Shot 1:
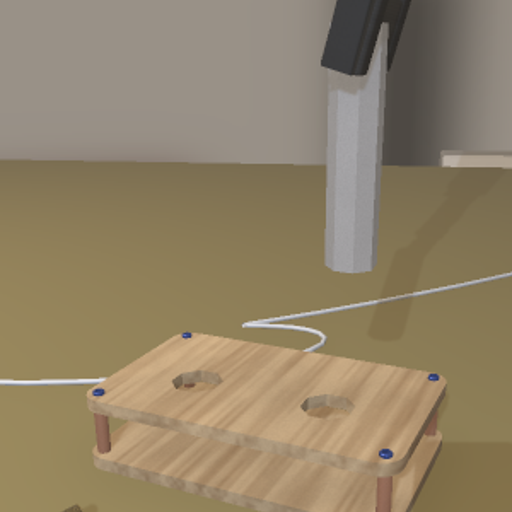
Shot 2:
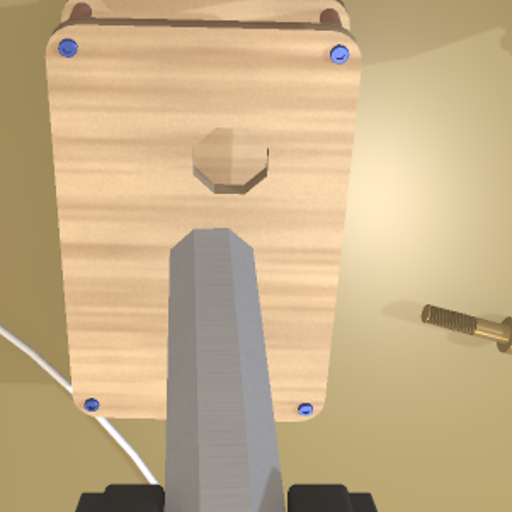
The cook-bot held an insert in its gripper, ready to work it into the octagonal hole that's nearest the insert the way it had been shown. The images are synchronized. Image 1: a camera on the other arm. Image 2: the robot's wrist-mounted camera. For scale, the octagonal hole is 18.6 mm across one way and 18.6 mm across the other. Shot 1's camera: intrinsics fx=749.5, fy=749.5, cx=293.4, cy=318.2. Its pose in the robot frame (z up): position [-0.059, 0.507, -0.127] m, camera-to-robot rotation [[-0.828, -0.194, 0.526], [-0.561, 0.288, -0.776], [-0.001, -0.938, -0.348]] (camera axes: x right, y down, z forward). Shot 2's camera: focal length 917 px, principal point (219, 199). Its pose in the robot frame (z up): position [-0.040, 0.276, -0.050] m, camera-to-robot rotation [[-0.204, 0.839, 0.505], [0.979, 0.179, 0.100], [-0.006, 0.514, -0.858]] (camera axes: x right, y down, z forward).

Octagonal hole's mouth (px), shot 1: (327, 406)
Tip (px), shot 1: (350, 264)
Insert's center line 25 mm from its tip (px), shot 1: (353, 191)
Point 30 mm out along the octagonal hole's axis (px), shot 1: (329, 328)
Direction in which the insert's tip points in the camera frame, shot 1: [0.00, 0.92, 0.39]
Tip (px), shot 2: (211, 263)
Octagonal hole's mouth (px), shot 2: (230, 161)
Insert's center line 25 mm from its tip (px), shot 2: (215, 344)
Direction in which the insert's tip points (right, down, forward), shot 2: [-0.04, -0.50, 0.87]
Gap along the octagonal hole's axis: 52.4 mm
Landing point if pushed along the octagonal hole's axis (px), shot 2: (214, 140)
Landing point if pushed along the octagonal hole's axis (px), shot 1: (347, 404)
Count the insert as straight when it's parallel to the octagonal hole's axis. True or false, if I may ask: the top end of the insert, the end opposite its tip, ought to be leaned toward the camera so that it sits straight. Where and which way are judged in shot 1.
False
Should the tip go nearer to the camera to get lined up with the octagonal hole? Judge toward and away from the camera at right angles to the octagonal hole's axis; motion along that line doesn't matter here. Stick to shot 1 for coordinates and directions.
Yes
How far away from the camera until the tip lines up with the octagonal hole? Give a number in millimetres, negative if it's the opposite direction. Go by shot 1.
-1.8
